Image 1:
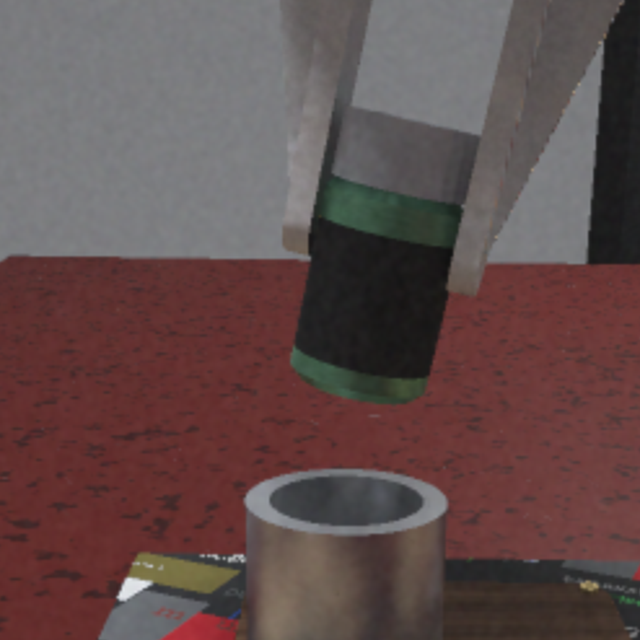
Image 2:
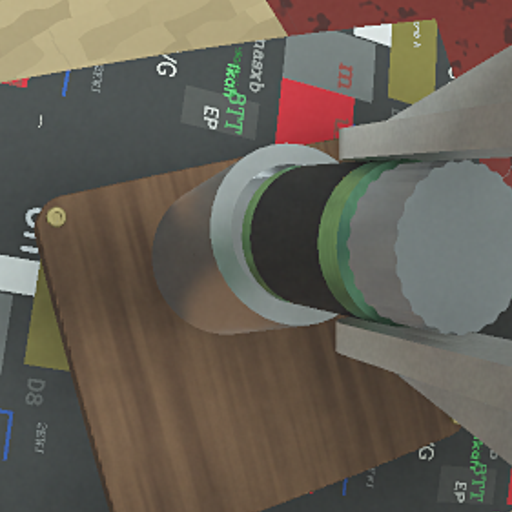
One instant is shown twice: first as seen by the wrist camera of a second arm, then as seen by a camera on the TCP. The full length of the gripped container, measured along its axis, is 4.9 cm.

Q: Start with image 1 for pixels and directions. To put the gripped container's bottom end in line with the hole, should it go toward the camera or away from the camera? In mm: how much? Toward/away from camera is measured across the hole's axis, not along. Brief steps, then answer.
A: Image 1: leading end at [356, 386], hole at [346, 499]
Image 2: leading end at [299, 234], hole at [297, 233]
Let g be the gap along the axis, d the offset away from image 1's camera, and s the offset to the right in image 1
s ≈ 1.5 mm
In image 1 it looks 21.6 mm out along the axis: 0.95 g + 0.32 d = 21.6
In image 2 it looks 0.3 mm out along the axis: 0.46 g + 0.89 d - 0.07 s = 0.3
Solving: g = 27.3 mm, d = -13.7 mm
Final answer: 13.7 mm away
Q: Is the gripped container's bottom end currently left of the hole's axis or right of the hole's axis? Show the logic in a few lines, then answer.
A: Leading end at [356, 386], hole at [346, 499]
Gap along the axis ≈ 27.7 mm
Pushed straight in, it lands at [353, 522]
Its miss has a component of 7.4 px right
Scale that way ≈ 4.9 px/mm
Offset = 7.4 / 4.9 = 1.5 mm
Final answer: right
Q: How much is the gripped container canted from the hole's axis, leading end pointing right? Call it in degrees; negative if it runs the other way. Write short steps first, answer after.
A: Leading end at [356, 386]
30 mm back along its center line: [390, 229]
If it were straight, that would be at [358, 225]
The difference has a component of 31.6 px right
At about 5.47 px/mm, that's 31.6 / 5.47 = 5.8 mm
Its rear end leans asin(5.8 / 30) = 11° that way, so its leading end points left
Final answer: -11
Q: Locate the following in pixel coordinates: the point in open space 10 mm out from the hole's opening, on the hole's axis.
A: [347, 453]
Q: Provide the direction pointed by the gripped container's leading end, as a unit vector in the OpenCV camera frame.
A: [-0.21, 0.92, 0.32]
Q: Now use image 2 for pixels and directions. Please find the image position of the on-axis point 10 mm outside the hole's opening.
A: [316, 226]
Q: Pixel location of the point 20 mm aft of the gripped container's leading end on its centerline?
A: [355, 239]
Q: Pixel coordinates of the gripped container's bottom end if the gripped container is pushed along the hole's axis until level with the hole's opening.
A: [244, 253]
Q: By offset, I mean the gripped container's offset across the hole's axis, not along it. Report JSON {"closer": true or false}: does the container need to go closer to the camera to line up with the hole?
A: {"closer": false}
